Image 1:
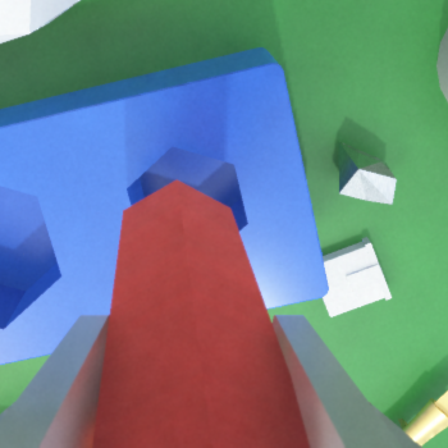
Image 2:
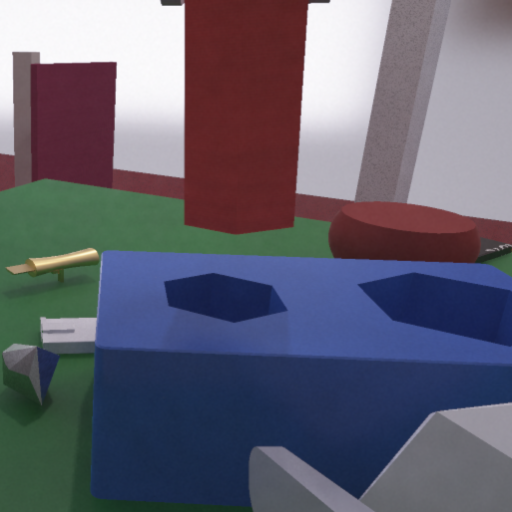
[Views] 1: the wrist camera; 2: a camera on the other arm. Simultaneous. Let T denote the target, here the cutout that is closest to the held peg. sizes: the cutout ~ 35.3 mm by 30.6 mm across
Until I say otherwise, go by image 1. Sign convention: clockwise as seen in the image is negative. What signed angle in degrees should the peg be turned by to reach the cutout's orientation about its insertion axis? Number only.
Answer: 13
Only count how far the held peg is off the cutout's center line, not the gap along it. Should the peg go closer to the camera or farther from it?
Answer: Closer
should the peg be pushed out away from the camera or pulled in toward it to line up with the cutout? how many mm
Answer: pulled in toward the camera, 1 mm
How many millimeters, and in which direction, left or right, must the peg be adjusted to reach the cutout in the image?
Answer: 2 mm, right
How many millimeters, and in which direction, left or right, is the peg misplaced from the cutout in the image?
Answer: 2 mm, left
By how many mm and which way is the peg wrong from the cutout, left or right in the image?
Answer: 2 mm left
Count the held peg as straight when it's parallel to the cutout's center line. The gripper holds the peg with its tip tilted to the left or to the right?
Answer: The tip is tilted to the left.
